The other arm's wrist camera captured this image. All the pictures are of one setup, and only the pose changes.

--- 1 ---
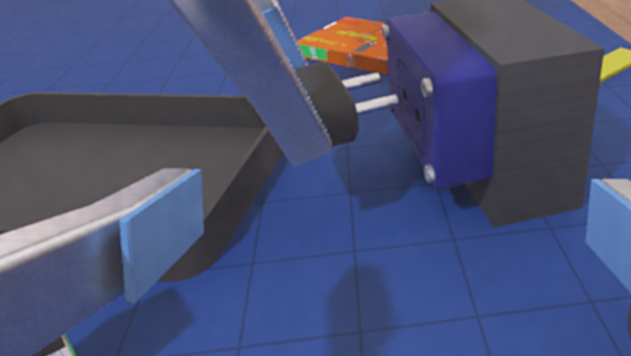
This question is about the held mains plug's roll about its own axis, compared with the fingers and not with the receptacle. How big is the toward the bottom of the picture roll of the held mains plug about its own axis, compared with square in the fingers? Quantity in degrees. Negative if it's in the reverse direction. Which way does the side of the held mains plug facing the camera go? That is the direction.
0
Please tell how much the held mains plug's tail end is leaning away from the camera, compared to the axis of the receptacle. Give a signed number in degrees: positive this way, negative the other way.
-7
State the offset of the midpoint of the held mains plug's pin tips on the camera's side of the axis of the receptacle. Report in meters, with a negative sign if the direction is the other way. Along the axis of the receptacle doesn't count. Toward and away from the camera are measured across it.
-0.001
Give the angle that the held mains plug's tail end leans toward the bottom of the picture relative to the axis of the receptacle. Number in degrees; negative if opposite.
4
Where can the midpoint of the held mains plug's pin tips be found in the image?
(388, 88)
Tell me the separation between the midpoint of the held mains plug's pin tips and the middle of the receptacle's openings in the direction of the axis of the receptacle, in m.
0.008 m

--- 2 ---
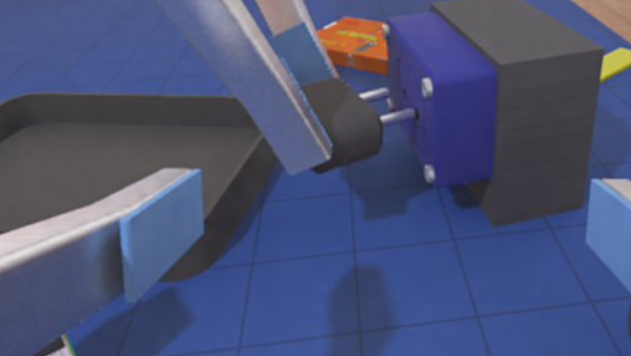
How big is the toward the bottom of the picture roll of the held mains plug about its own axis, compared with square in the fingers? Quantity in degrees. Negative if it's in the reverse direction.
9
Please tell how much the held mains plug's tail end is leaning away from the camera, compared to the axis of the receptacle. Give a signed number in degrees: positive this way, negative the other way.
-18
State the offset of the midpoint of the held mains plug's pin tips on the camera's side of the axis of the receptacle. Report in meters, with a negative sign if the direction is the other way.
-0.001
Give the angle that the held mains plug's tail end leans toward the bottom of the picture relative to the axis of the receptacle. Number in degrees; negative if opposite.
5
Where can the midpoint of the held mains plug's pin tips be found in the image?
(399, 102)
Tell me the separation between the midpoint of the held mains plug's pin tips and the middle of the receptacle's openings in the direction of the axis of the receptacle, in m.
0.004 m

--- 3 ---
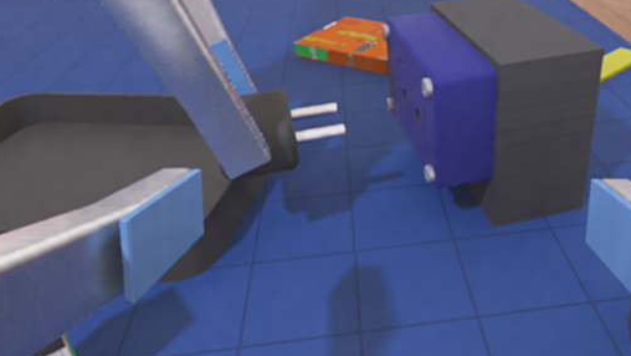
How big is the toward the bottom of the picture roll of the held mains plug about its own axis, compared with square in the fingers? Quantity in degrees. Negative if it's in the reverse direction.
8
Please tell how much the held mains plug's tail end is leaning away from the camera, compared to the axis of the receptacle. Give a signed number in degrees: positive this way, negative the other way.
0
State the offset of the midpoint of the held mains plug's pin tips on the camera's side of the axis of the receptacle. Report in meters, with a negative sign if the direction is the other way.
0.000
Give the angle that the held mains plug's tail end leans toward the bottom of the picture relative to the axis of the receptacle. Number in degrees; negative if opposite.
0
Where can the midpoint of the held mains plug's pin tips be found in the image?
(341, 118)
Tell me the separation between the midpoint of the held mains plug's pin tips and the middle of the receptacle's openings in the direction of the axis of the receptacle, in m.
0.029 m

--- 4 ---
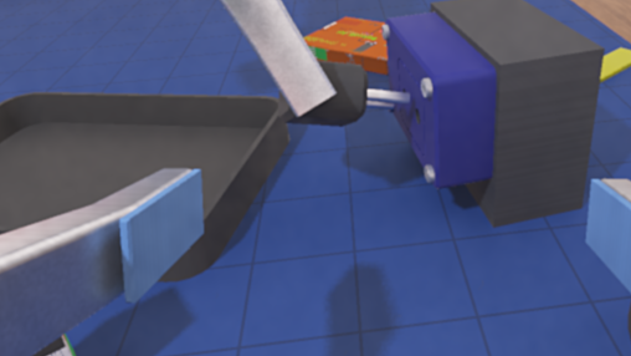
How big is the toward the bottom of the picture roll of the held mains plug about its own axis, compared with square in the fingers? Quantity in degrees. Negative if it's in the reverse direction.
-12
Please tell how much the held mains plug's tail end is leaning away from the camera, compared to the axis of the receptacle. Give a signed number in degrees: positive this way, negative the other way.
-7
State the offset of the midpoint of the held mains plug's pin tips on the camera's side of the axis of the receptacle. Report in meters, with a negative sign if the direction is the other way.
0.000
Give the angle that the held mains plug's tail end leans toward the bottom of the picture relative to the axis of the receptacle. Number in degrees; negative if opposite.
-13
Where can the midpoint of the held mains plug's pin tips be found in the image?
(401, 101)
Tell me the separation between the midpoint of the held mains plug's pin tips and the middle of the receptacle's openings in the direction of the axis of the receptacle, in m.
0.004 m

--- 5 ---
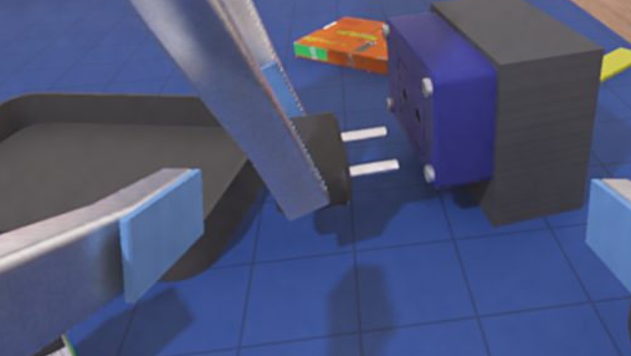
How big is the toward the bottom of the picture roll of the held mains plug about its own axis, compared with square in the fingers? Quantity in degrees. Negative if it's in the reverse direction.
13
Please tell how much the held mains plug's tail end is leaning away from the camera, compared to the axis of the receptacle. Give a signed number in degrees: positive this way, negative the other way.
0
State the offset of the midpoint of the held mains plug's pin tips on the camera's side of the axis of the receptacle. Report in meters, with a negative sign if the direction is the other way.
0.006
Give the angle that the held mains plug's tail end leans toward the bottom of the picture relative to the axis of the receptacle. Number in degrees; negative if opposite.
-1
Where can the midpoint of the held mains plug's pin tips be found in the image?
(392, 147)
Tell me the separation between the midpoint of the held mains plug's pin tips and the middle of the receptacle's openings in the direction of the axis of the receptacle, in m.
0.012 m
